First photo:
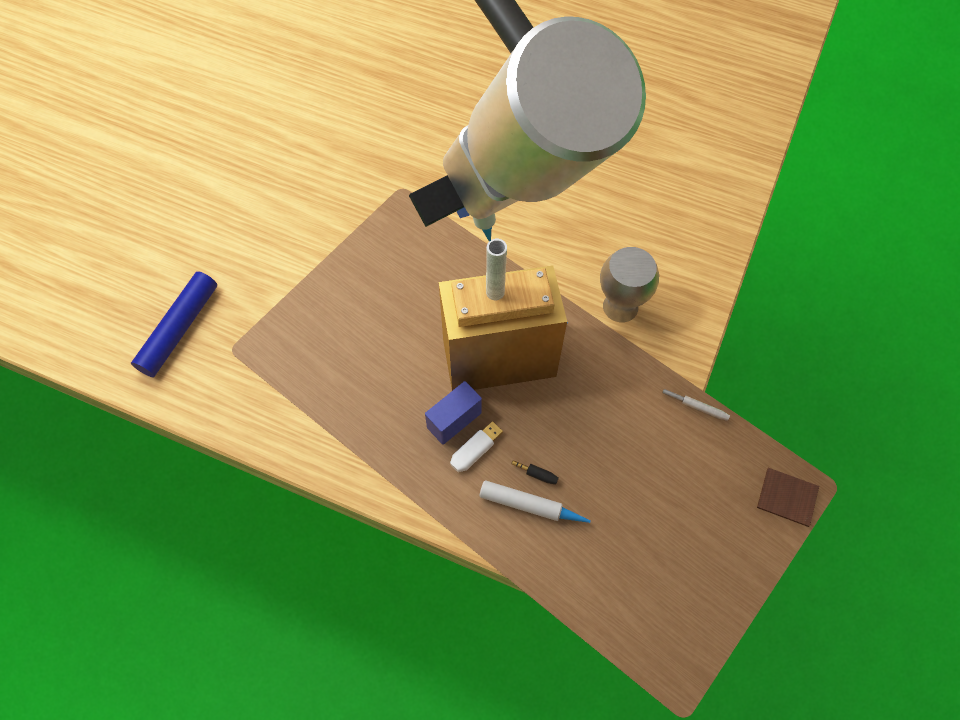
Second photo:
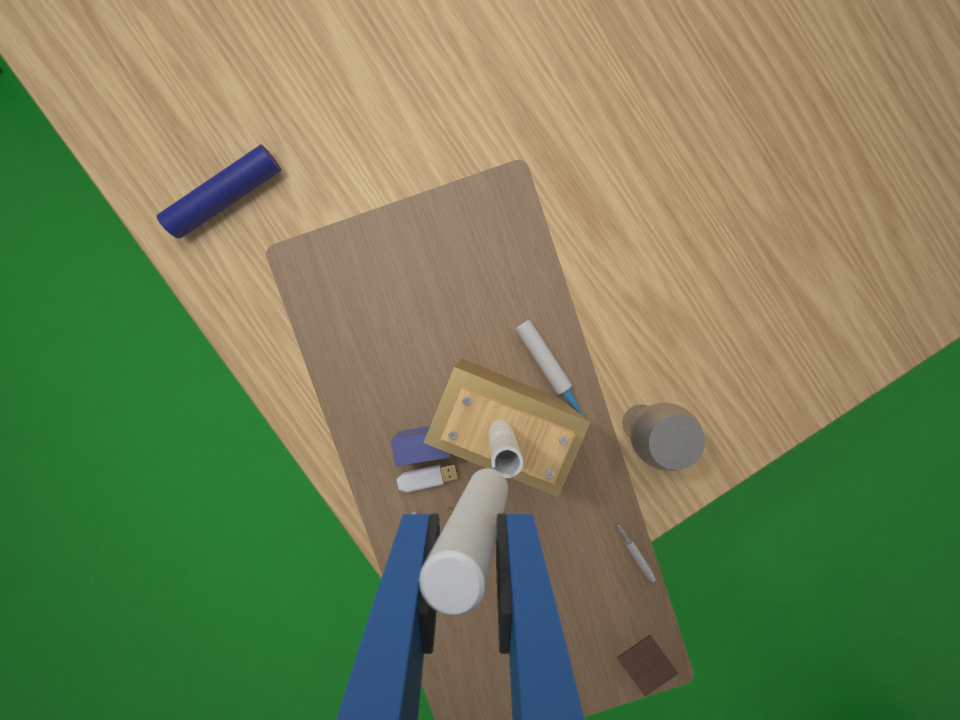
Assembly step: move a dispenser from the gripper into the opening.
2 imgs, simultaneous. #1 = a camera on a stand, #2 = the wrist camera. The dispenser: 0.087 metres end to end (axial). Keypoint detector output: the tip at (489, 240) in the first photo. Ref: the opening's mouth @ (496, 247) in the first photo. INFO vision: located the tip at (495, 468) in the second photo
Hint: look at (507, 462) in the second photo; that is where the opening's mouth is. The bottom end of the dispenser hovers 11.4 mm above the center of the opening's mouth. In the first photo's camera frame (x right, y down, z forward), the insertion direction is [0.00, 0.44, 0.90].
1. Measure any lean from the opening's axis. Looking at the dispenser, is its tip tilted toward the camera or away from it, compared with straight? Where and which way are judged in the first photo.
away

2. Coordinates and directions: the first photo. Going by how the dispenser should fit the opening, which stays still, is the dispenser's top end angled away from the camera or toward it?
The top end is angled 3 degrees toward the camera.

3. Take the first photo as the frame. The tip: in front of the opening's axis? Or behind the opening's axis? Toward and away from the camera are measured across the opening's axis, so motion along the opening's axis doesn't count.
In front

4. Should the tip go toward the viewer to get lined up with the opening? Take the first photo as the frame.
No

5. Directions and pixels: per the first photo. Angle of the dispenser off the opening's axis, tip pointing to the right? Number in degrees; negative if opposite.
8

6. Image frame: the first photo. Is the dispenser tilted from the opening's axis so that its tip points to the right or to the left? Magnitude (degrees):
Right, 8°

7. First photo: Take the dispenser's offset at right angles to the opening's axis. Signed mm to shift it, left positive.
-4.9 mm
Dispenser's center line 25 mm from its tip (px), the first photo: (484, 219)
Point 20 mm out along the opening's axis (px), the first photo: (497, 229)
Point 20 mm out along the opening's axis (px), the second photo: (510, 477)
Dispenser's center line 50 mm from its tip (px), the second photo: (477, 516)
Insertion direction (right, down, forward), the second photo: [0.00, -0.06, 1.00]
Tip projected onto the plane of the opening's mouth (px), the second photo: (494, 460)
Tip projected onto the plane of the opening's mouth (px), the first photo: (489, 249)

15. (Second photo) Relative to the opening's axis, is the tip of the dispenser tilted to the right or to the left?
Right

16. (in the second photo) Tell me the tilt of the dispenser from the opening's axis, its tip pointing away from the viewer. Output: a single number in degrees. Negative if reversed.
3

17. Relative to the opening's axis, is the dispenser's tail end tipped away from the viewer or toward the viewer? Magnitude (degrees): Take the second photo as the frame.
Toward, 3°
